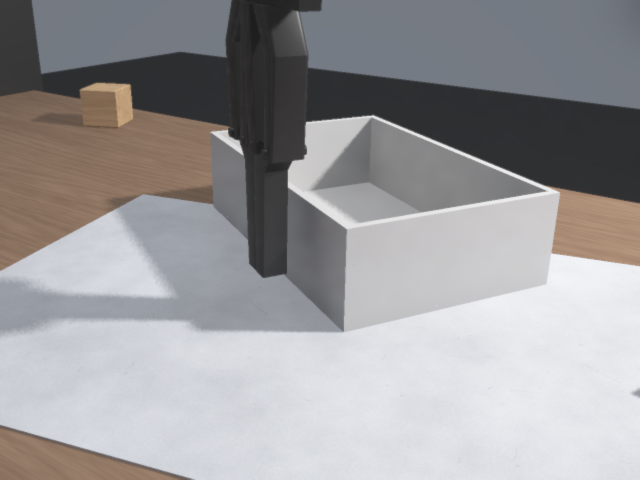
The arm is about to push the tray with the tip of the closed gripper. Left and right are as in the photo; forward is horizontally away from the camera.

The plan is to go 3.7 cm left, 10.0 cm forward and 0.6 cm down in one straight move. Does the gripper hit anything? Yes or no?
No
